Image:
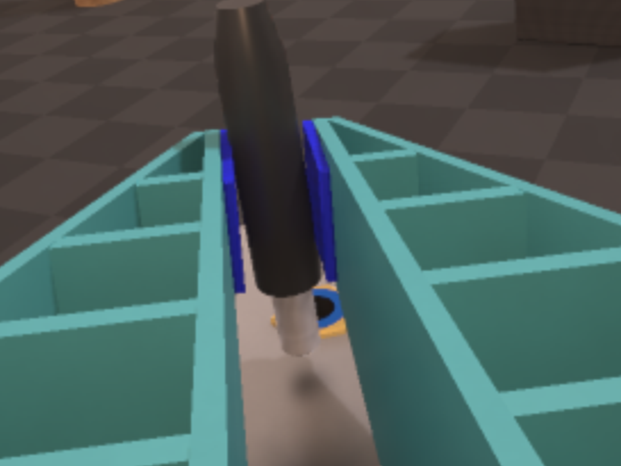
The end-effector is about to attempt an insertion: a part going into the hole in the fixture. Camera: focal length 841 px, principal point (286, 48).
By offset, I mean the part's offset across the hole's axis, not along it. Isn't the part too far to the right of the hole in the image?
No
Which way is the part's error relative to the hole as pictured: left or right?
Left
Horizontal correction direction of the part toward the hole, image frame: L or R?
R
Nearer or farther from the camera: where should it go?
farther
